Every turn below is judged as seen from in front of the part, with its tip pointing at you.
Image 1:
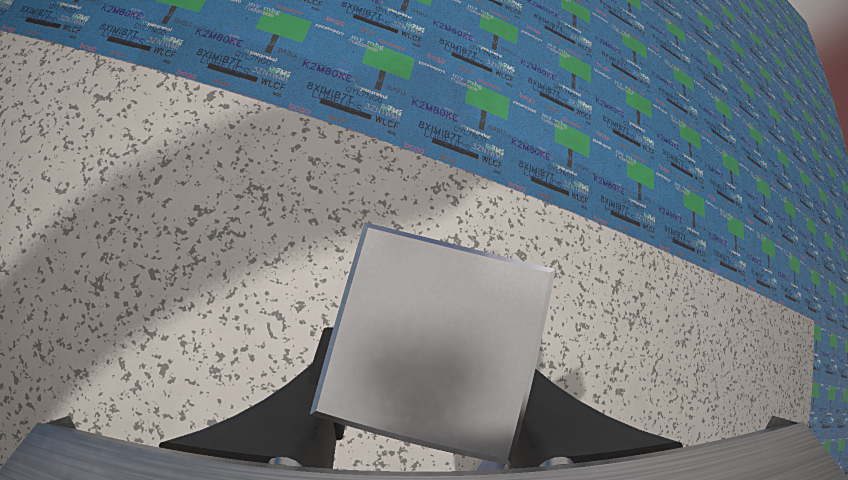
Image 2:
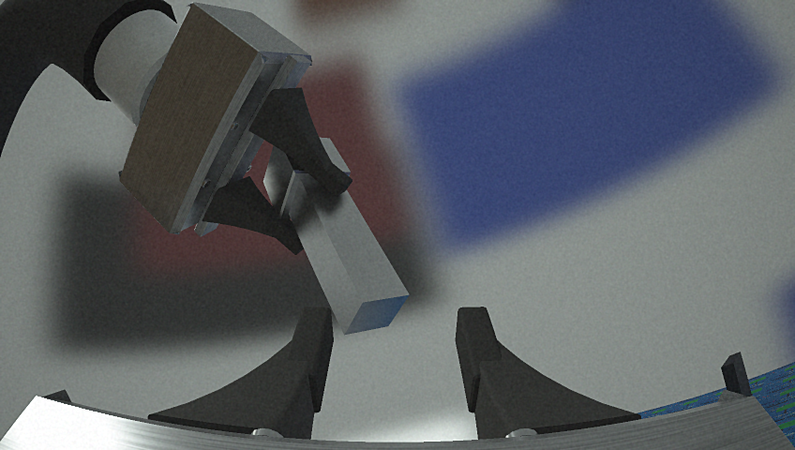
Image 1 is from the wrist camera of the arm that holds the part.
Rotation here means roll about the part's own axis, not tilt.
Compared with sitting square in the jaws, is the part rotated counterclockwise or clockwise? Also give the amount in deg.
counterclockwise, 14 degrees
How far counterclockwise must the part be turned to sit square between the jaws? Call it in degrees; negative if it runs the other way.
-14
